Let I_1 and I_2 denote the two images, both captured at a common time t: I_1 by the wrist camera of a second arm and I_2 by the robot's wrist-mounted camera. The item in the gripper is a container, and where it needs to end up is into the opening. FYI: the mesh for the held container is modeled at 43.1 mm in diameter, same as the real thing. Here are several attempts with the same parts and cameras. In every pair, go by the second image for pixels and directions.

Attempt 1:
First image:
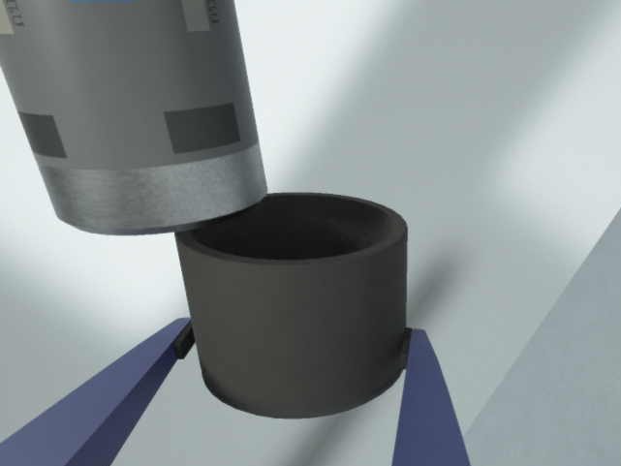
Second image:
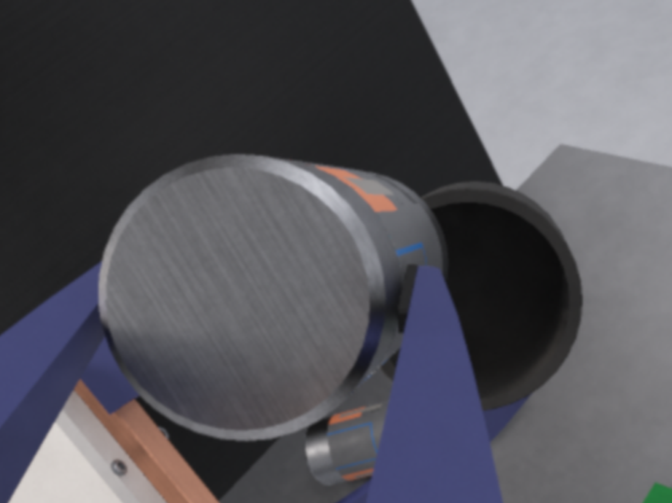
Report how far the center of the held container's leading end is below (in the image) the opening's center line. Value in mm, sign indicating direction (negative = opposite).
-11
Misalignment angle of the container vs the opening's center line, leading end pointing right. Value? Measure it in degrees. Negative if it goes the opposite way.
+2.2

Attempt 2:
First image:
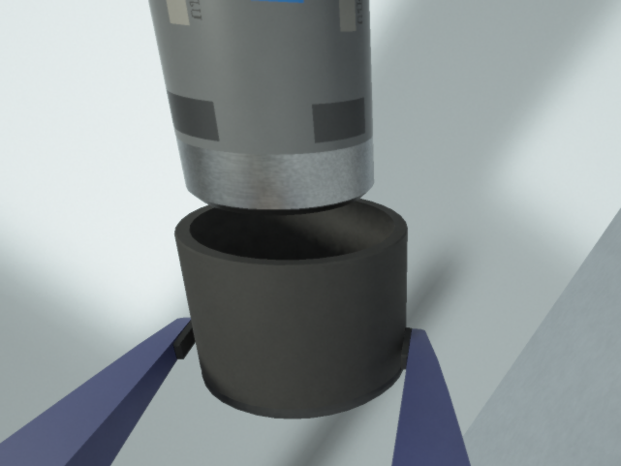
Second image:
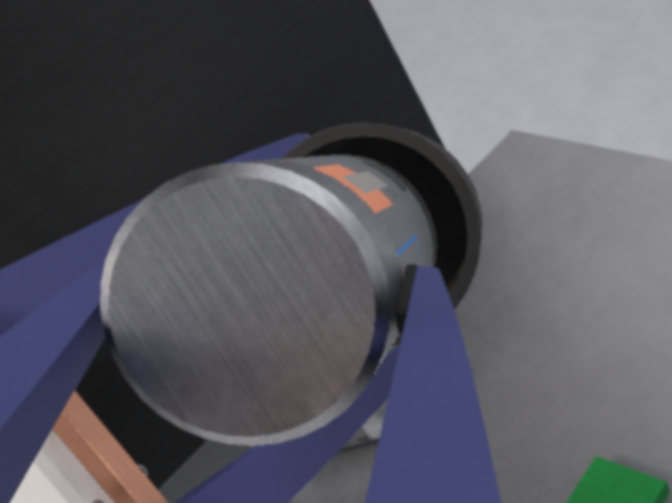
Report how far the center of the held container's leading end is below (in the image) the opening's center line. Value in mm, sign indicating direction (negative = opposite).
+1
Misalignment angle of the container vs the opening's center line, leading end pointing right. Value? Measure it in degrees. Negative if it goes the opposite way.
+1.5

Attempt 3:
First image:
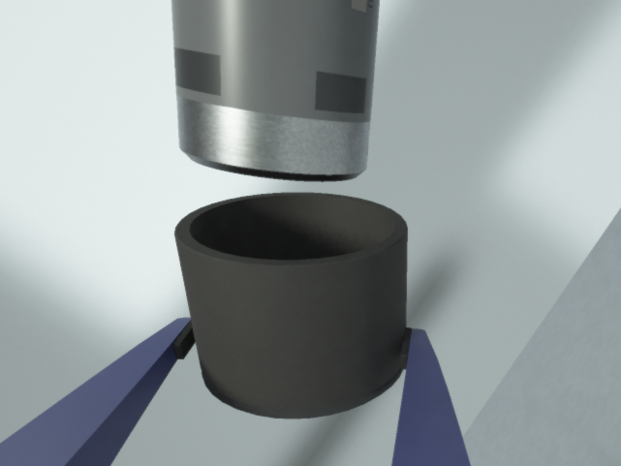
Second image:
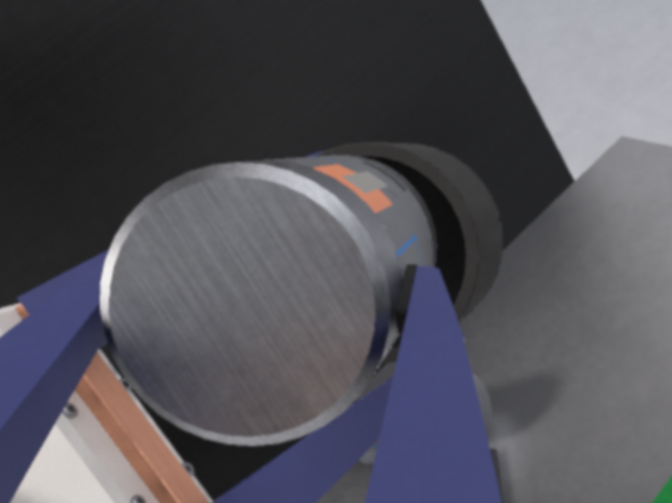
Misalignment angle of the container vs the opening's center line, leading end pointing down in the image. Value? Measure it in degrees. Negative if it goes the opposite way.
-3.0
